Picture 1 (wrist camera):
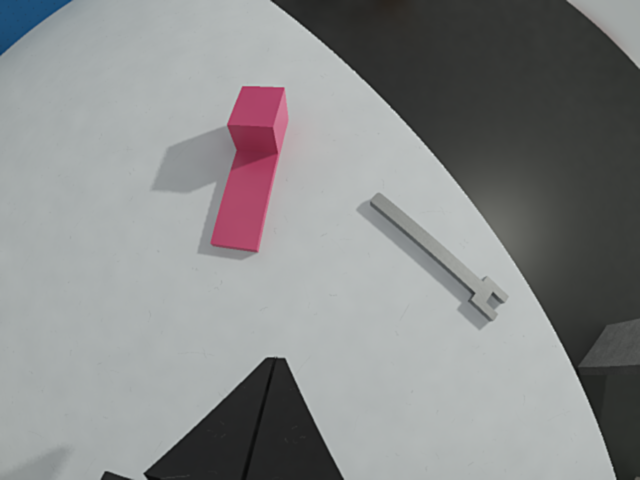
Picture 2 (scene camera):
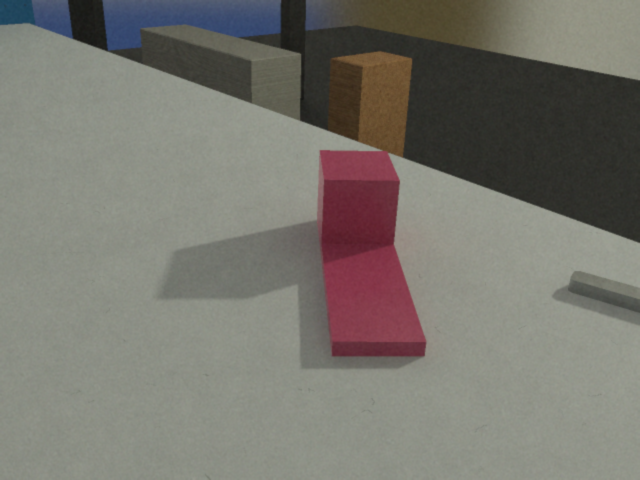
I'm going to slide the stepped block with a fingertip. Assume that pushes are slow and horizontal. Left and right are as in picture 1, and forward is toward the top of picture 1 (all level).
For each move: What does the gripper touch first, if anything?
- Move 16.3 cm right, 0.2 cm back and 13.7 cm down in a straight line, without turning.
The table
